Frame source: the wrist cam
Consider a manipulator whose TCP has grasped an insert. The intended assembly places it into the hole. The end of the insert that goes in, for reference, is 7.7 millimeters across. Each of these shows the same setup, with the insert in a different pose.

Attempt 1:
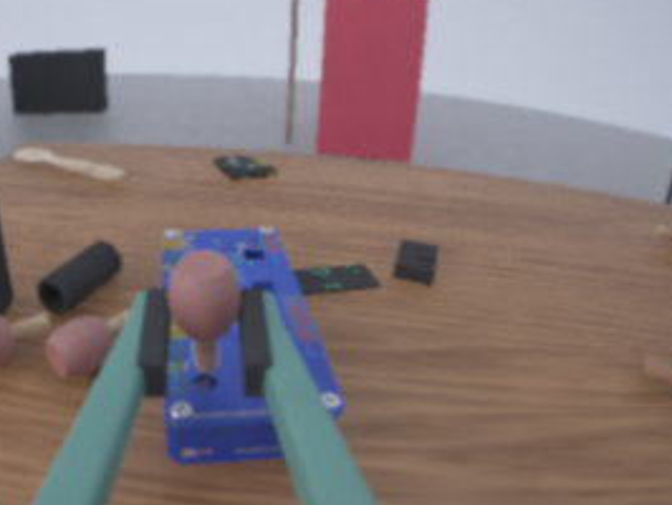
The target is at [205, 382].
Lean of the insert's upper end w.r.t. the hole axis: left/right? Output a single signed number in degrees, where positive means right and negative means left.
-1
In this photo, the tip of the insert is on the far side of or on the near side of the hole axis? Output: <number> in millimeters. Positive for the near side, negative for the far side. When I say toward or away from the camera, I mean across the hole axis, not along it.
-1
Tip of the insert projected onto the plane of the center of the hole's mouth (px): [206, 379]

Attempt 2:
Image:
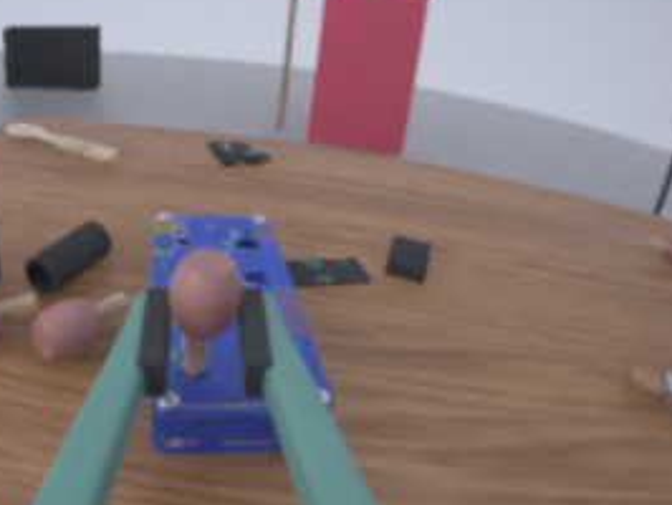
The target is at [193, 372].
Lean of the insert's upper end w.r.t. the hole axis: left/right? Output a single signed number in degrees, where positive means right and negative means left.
4
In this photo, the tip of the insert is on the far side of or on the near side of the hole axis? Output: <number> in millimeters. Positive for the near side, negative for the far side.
0
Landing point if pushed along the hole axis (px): [194, 372]

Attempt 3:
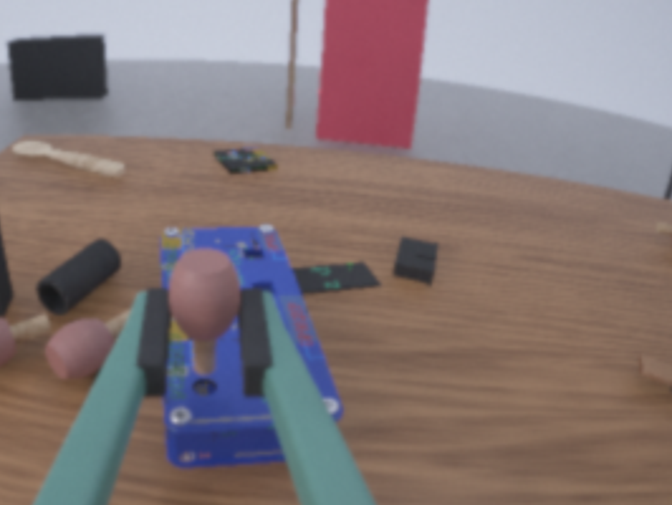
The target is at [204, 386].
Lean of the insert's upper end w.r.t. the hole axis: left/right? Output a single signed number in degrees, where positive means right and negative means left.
0
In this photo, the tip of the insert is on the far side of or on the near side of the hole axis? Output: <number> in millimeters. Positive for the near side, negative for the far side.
0
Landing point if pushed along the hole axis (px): [204, 386]

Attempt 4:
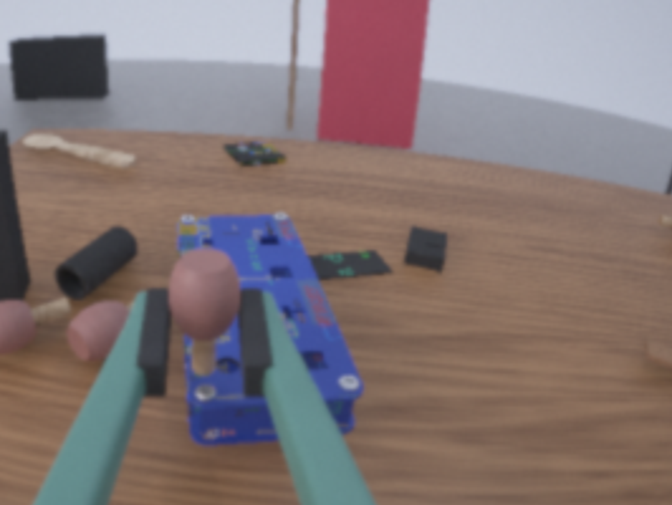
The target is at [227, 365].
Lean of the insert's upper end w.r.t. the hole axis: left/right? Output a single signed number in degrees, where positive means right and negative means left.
0
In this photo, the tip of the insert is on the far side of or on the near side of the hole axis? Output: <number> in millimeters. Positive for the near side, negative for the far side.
8
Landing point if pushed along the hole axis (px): [203, 379]

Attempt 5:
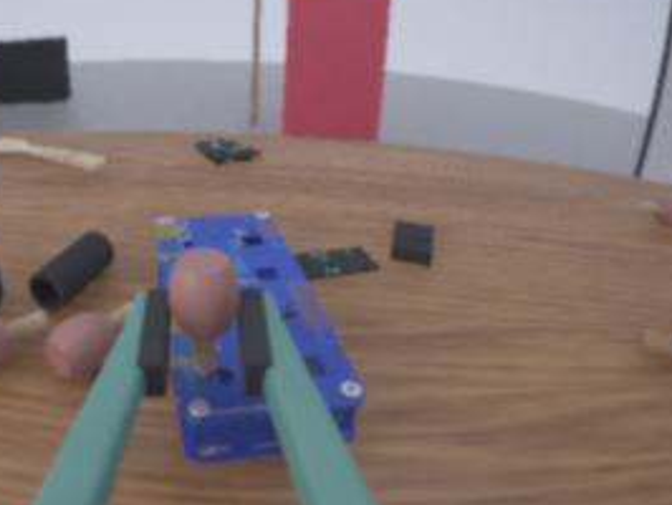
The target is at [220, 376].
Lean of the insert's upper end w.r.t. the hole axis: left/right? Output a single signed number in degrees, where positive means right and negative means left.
0
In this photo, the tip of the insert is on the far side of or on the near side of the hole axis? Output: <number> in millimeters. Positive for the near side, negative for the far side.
-4
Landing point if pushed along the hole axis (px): [204, 367]

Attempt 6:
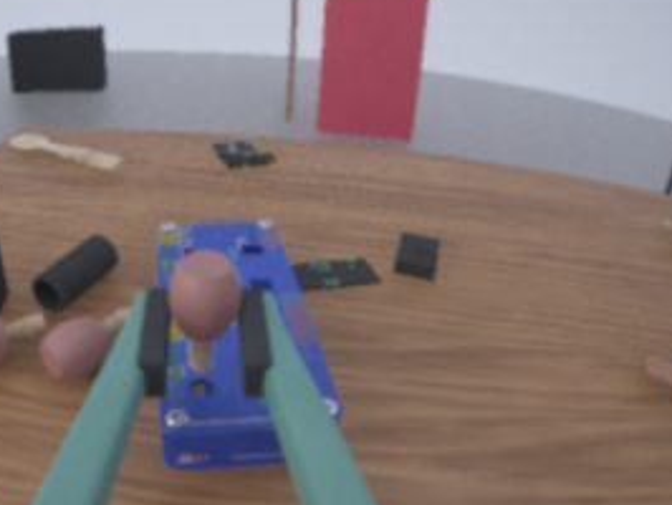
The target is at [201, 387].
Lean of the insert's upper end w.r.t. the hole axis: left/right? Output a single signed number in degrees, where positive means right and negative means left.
2
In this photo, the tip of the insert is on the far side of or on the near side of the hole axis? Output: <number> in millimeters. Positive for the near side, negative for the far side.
-5
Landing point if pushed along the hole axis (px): [201, 378]

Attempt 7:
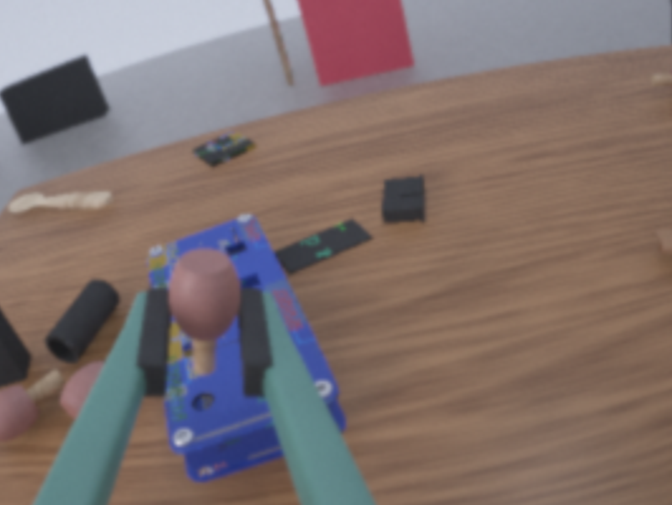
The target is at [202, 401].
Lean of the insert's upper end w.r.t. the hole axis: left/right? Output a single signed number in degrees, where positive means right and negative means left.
18
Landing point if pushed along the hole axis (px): [218, 397]

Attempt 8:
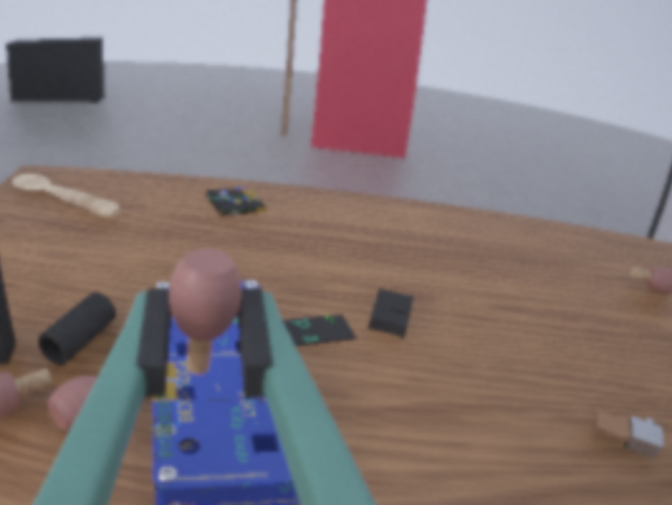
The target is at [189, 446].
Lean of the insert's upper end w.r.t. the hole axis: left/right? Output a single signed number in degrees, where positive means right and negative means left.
3
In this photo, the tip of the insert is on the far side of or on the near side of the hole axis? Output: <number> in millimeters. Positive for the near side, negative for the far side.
4
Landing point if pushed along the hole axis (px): [196, 453]
